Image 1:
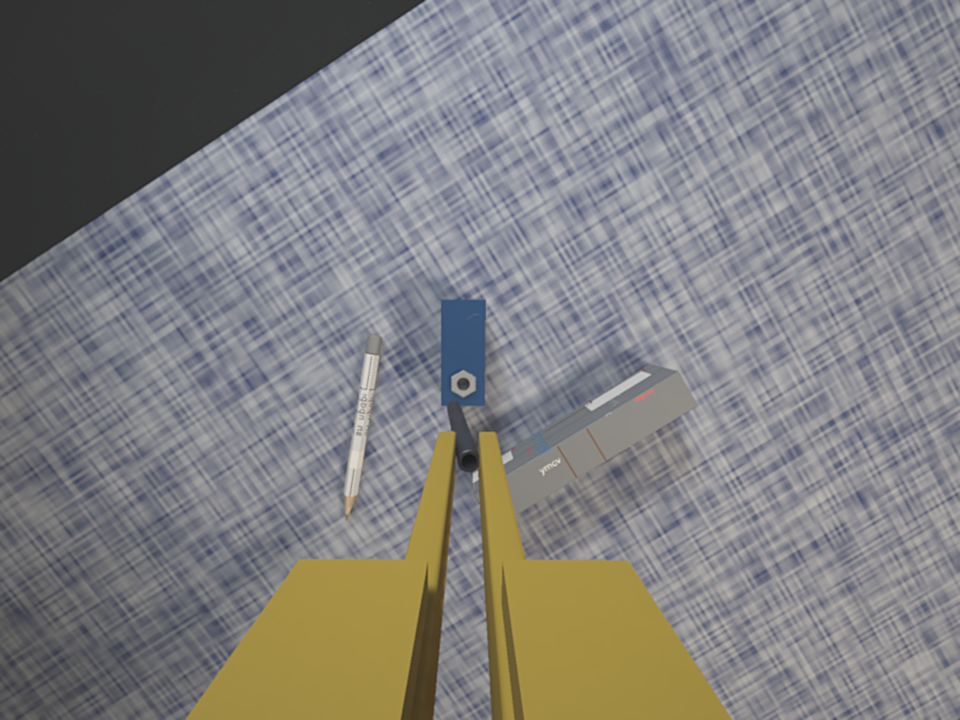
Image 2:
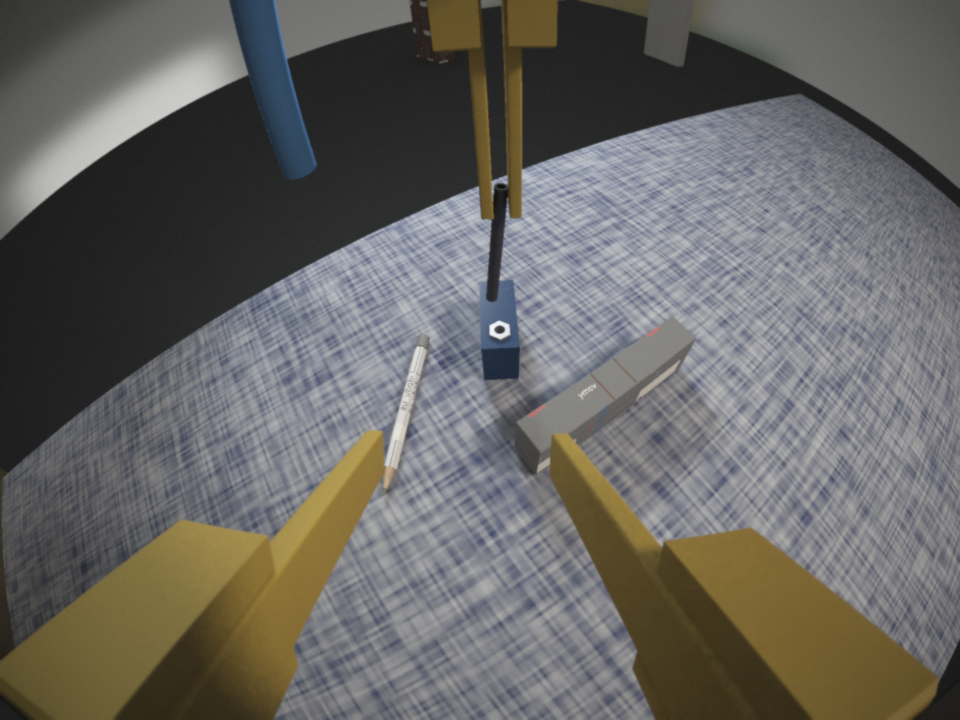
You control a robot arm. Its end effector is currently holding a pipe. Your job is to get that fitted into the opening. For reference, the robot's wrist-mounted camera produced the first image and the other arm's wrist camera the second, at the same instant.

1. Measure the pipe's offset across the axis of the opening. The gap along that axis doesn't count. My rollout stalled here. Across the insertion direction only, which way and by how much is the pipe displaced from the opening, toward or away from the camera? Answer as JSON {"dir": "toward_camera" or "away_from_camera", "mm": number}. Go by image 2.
{"dir": "toward_camera", "mm": 5.3}
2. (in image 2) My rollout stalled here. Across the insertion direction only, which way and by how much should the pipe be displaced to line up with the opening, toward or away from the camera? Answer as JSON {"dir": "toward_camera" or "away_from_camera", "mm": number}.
{"dir": "away_from_camera", "mm": 5.3}
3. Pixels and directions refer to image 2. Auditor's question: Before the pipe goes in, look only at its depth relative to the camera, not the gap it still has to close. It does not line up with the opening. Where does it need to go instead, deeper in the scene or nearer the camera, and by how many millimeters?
Deeper in the scene, 5.3 mm
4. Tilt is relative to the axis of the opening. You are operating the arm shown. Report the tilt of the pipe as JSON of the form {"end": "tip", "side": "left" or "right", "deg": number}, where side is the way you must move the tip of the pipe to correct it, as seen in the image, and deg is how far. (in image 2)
{"end": "tip", "side": "right", "deg": 6}
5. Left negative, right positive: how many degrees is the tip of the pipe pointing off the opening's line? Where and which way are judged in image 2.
-6°
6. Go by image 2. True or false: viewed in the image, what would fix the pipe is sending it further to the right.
True
